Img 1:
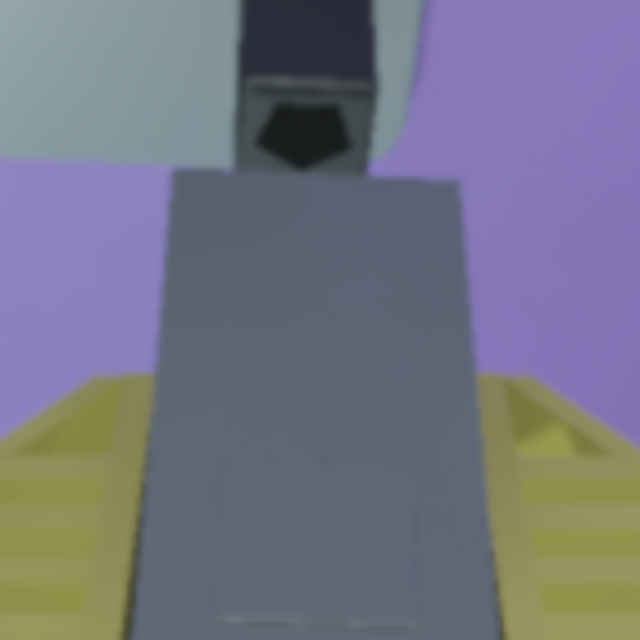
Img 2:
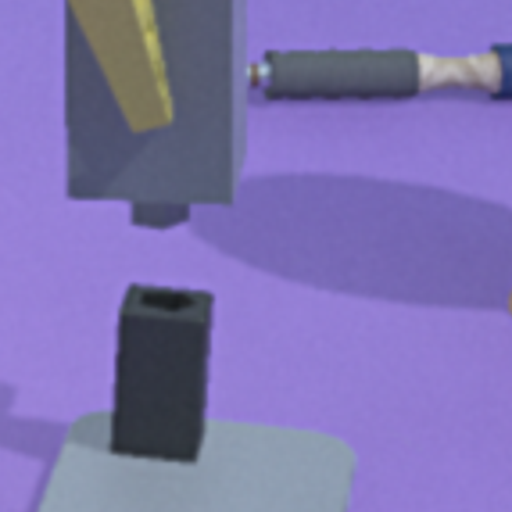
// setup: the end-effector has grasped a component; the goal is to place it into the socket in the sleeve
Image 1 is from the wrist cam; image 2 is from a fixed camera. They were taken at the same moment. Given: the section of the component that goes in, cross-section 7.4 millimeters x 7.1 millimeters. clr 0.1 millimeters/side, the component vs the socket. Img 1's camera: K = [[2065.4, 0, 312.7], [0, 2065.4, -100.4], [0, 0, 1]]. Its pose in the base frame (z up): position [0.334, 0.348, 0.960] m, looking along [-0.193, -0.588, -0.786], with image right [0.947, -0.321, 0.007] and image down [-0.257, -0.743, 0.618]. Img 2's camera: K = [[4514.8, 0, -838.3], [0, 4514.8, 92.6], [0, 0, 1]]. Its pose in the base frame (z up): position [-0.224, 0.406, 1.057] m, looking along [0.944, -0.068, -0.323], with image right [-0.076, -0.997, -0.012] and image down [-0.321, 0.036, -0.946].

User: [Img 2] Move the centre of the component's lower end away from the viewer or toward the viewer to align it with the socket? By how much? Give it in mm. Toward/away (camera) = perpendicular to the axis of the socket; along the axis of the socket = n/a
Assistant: Toward, 0.2 mm
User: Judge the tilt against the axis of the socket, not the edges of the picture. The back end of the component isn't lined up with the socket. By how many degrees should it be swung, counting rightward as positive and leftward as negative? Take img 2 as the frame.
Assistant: +4°
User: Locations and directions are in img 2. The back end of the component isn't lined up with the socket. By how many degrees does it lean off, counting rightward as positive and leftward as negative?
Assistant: -4°
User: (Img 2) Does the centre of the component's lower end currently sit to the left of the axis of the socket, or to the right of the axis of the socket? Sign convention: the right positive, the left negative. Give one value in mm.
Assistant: -1.7
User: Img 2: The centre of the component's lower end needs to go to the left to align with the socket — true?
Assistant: No
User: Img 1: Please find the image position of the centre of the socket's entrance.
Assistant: (304, 135)
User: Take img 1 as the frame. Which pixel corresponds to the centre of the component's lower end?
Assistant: (307, 221)
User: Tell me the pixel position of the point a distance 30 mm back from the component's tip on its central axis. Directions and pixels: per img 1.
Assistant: (306, 568)
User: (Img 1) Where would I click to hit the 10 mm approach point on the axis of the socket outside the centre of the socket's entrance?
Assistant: (305, 231)
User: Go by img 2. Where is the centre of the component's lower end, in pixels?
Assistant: (157, 220)
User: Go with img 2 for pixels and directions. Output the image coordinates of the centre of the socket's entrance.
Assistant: (166, 300)
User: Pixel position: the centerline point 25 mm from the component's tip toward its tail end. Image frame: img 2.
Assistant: (156, 31)
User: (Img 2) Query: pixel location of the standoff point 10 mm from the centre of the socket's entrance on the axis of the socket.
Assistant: (171, 226)
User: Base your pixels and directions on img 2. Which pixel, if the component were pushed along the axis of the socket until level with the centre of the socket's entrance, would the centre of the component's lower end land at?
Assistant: (152, 298)
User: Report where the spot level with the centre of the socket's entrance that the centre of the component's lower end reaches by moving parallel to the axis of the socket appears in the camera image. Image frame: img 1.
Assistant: (307, 118)
